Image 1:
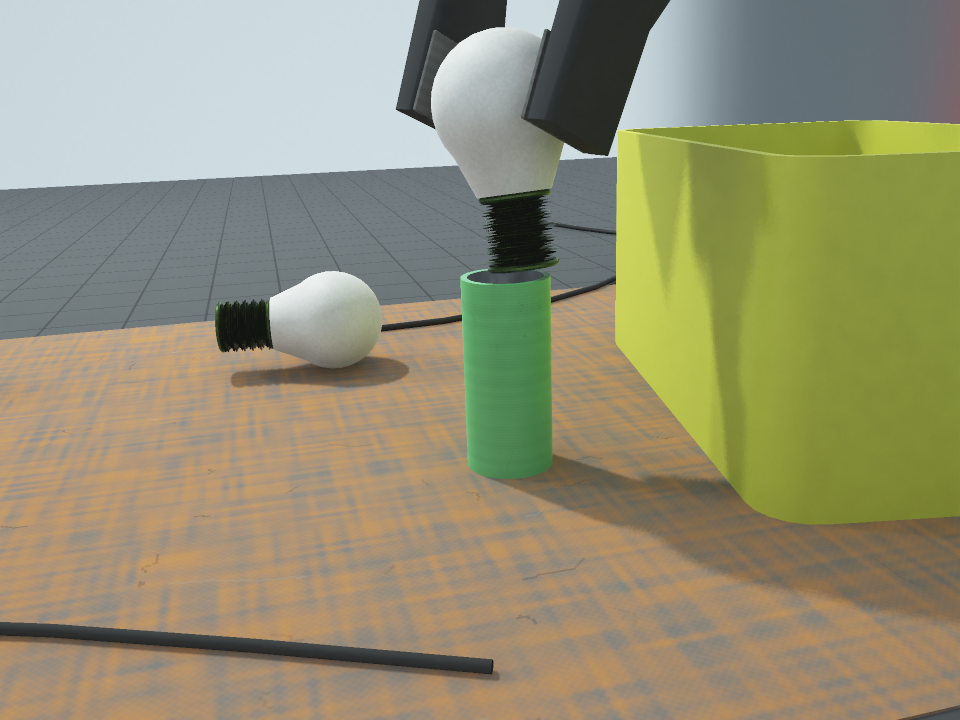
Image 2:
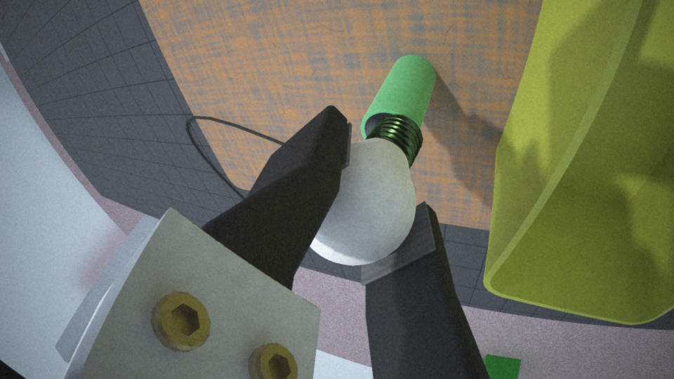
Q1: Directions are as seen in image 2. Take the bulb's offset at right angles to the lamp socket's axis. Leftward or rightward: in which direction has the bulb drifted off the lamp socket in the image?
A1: Rightward

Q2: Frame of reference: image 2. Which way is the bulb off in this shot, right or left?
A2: It's off to the right.

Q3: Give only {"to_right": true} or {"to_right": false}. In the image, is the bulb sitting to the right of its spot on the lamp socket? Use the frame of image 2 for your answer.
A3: {"to_right": true}

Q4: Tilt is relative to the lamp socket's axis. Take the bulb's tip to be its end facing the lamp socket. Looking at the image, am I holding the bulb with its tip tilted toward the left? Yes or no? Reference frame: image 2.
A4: No

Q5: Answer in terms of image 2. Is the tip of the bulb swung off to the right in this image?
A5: Yes.

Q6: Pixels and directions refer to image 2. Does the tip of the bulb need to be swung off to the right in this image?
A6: No.

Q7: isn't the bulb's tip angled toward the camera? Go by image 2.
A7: no

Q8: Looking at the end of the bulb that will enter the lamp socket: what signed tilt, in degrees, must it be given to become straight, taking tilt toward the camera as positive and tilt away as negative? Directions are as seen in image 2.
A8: 5°

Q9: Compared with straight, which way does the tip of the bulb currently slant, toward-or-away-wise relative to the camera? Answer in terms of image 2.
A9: Away from the camera

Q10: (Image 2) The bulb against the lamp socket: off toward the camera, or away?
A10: toward the camera
